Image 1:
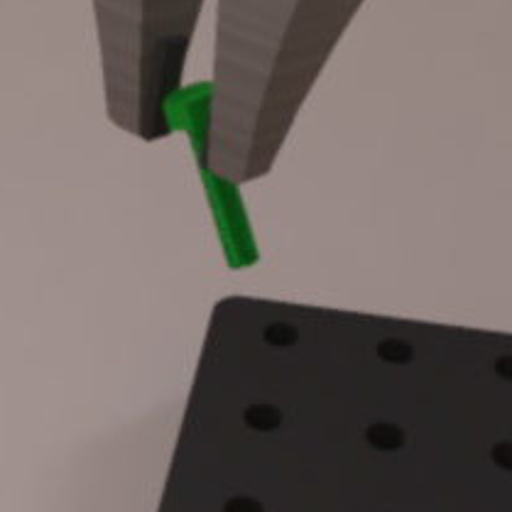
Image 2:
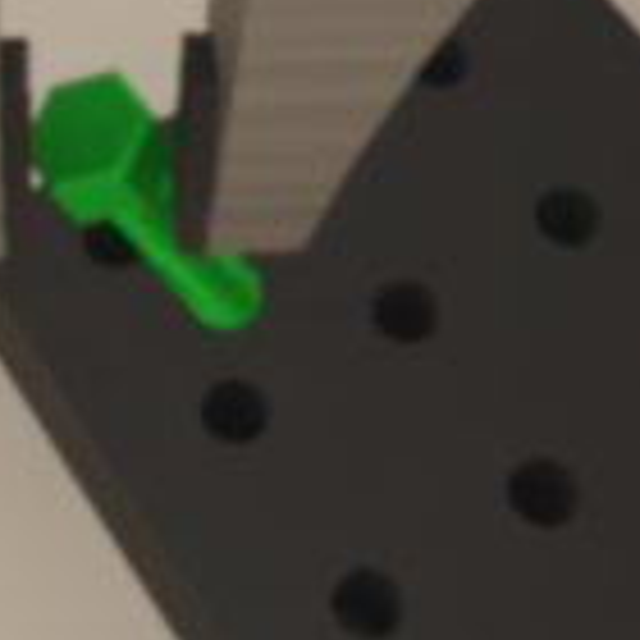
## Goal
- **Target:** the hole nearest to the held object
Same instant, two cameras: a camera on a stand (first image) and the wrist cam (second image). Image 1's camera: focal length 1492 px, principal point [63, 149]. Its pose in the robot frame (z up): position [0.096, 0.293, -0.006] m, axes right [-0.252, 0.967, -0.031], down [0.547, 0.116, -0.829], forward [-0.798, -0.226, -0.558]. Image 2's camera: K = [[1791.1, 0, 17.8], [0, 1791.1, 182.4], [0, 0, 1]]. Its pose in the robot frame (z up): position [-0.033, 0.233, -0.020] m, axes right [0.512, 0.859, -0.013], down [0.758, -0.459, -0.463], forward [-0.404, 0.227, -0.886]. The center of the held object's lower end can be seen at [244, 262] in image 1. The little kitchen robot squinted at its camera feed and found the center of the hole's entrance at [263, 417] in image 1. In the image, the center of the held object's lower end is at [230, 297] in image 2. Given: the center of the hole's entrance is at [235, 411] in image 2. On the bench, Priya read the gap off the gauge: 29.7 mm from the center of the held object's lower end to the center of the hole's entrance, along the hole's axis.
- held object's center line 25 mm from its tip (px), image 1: [194, 98]
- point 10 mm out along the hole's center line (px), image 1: [266, 368]
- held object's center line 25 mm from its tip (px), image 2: [91, 137]
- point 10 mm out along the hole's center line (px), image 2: [246, 368]
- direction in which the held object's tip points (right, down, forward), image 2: [0.43, 0.44, 0.79]
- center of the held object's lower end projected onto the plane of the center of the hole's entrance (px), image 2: [198, 437]
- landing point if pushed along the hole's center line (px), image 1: [236, 414]
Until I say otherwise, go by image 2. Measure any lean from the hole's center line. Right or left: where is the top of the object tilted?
left
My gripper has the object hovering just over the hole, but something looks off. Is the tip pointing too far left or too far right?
Too far right.
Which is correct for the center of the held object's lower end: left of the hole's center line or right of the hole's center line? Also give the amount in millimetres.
left, 2.5 mm
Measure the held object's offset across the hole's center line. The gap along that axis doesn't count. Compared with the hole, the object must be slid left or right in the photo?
Right
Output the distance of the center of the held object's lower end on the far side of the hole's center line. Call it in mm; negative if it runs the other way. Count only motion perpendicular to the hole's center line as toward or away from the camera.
-3.2
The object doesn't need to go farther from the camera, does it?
Yes, it does.
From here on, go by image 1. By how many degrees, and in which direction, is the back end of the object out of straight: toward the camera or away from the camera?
17°, away from the camera
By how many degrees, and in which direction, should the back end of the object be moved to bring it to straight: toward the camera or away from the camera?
17°, toward the camera
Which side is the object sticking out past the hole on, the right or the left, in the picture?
left
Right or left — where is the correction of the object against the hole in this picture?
Right
